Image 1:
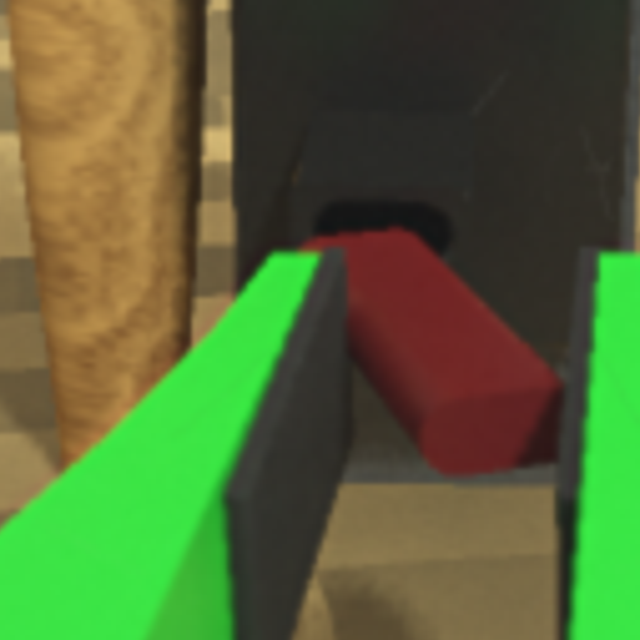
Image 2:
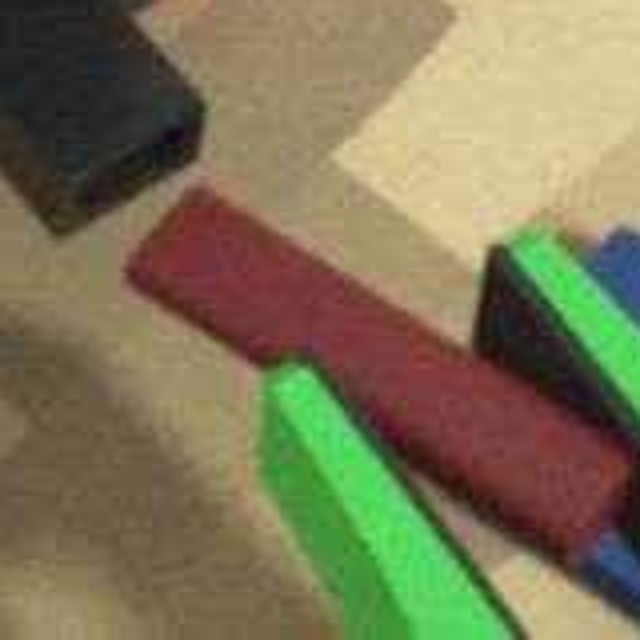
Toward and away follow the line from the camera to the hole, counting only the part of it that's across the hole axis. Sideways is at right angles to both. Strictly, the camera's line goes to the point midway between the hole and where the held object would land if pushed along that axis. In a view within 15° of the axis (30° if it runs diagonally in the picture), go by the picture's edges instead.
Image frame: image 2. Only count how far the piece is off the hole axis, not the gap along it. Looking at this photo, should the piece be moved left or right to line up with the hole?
It should be moved right.

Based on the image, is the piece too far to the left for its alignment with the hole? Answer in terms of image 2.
Yes

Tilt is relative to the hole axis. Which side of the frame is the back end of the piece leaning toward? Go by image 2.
Right

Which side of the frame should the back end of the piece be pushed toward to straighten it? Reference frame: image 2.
Left

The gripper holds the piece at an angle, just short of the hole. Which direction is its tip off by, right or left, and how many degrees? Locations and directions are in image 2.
Left, 16 degrees
